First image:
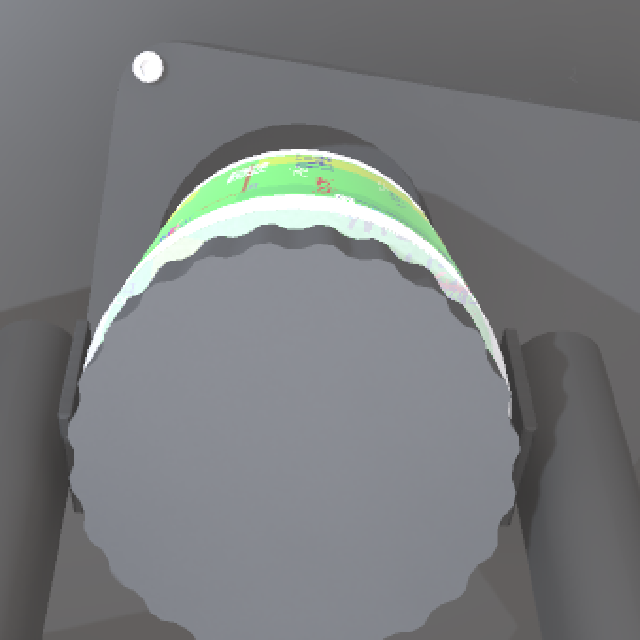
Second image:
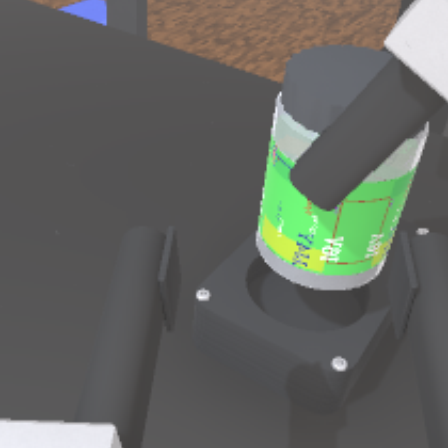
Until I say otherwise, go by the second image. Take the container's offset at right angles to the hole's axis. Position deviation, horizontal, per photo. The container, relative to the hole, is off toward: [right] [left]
Right
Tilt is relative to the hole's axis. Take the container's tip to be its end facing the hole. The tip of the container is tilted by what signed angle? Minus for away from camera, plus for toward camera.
-2°
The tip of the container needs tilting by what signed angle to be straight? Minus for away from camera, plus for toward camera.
+2°
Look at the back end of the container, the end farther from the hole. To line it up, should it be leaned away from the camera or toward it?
Away
